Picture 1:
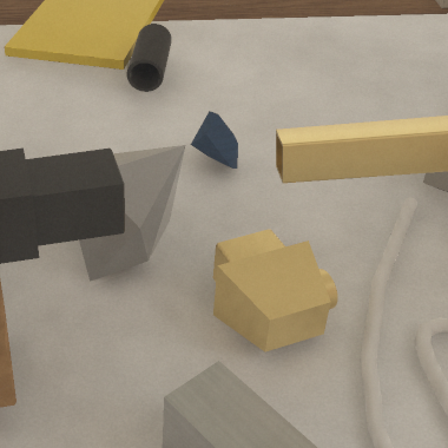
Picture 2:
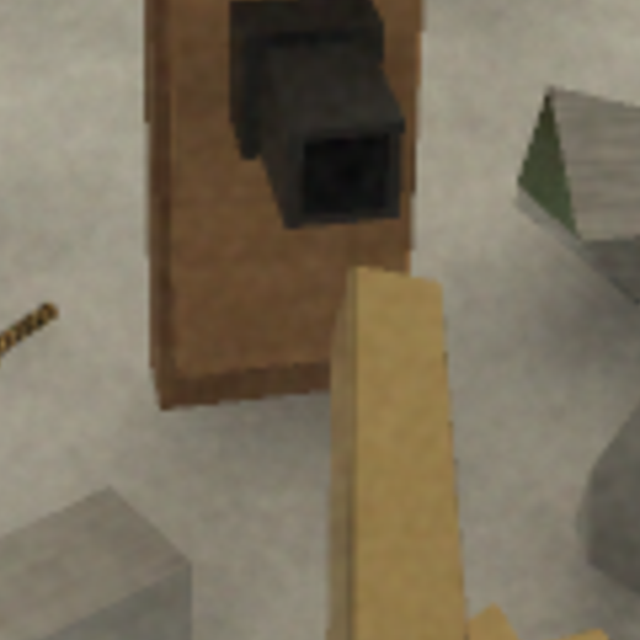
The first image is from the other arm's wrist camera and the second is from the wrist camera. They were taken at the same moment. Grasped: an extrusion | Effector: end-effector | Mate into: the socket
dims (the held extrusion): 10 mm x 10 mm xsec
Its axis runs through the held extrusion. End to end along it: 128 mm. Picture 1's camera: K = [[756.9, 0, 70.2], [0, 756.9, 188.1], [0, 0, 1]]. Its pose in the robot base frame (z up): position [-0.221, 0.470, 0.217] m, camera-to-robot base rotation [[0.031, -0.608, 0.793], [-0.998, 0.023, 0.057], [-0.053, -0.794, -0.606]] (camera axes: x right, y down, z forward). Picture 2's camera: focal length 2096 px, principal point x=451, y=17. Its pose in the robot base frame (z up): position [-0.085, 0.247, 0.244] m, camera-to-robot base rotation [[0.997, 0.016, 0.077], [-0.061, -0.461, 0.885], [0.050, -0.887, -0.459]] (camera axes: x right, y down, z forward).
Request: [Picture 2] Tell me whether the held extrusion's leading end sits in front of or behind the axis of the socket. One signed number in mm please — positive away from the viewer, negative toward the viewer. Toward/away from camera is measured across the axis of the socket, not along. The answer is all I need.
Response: -7.1
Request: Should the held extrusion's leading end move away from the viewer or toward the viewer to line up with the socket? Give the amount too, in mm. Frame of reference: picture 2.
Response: 7.1 mm away
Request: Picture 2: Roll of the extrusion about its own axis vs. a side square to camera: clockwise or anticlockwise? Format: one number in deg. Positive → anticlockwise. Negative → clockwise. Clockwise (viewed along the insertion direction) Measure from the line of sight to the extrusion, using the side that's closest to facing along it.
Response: -14
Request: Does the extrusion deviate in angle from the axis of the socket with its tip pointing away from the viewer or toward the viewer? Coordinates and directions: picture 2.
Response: away
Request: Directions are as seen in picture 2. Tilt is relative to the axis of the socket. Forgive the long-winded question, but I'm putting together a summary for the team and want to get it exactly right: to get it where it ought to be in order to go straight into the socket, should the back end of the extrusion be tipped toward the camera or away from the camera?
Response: Away
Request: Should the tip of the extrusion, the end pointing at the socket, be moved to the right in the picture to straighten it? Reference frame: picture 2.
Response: No
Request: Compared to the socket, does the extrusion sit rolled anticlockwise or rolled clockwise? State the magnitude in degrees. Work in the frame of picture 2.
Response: 12° clockwise
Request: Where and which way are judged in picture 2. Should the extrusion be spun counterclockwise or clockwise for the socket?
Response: Counterclockwise
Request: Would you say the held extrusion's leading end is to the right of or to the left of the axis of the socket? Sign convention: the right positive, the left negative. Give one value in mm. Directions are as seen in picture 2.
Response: -1.3
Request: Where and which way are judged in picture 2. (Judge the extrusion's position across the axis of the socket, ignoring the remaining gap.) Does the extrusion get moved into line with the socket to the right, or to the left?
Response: right
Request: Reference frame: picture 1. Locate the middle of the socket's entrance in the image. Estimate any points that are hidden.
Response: x=118, y=190
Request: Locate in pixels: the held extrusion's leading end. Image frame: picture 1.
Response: x=279, y=156
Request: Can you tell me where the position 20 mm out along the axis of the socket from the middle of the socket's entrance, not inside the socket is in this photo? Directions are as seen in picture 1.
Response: x=199, y=178
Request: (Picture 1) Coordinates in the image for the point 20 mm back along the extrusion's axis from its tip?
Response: x=367, y=149
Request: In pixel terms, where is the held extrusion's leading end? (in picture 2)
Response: x=386, y=313
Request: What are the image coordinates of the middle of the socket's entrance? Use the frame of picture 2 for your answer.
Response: x=345, y=175
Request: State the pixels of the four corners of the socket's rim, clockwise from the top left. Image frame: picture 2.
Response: x=303, y=141, x=389, y=134, x=386, y=208, x=301, y=216
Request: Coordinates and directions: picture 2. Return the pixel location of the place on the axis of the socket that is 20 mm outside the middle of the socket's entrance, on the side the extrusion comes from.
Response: x=380, y=265
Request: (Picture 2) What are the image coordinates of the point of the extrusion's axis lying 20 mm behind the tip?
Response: x=389, y=419
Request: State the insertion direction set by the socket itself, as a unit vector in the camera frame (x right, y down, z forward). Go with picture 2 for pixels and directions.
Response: [-0.25, -0.46, 0.85]
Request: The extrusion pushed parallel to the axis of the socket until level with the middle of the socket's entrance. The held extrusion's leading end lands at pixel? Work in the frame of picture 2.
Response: x=317, y=134
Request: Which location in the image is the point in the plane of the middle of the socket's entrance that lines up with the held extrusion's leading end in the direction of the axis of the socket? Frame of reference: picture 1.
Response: x=121, y=178
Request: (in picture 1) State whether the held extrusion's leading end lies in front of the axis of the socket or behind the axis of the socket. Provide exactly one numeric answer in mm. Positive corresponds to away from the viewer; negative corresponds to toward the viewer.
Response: -6.7
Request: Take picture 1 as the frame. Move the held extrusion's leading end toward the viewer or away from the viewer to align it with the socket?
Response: away
